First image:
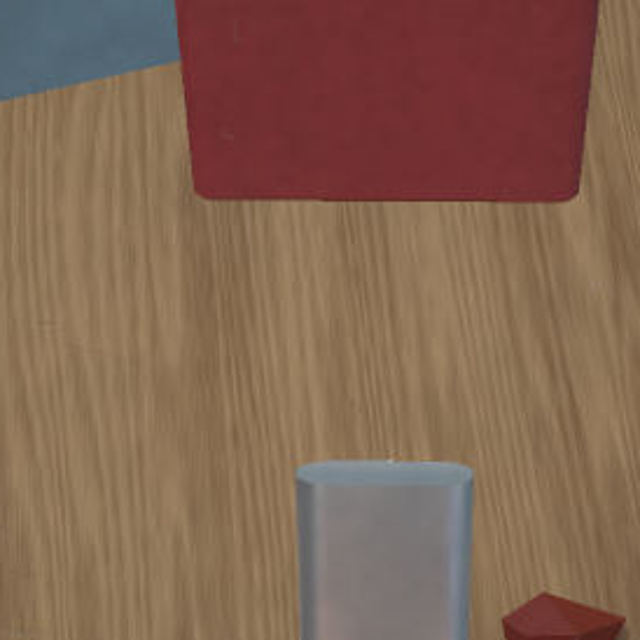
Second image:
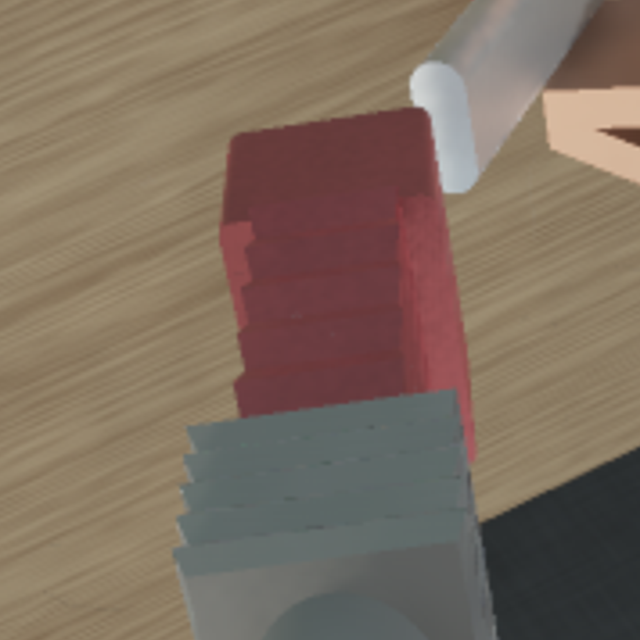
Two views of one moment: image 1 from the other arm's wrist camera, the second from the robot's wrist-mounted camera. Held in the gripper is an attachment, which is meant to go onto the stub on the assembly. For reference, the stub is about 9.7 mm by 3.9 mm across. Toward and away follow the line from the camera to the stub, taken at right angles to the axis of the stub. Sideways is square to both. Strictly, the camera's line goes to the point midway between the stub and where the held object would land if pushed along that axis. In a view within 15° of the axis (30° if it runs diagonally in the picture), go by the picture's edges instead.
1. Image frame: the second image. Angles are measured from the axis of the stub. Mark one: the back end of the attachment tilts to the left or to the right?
right
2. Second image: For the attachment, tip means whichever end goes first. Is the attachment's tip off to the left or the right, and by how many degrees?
The left, 16°
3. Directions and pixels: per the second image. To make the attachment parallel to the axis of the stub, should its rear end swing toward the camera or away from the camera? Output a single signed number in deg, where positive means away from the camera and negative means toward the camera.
15
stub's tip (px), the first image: (384, 472)
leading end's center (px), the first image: (386, 138)
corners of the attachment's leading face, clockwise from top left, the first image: (213, 78), (559, 81), (580, 206), (192, 203)
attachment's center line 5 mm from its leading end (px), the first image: (387, 39)
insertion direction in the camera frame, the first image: [-0.01, 0.91, 0.42]
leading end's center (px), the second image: (351, 250)
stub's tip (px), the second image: (444, 129)
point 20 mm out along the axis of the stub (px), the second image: (335, 273)
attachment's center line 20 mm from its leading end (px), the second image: (351, 418)
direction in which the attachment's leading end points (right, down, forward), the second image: [0.00, -0.56, 0.83]
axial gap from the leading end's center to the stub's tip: 17.2 mm
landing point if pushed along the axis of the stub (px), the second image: (444, 128)
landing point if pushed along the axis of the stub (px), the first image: (385, 473)
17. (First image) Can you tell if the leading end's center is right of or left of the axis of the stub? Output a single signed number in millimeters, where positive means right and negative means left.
0.0
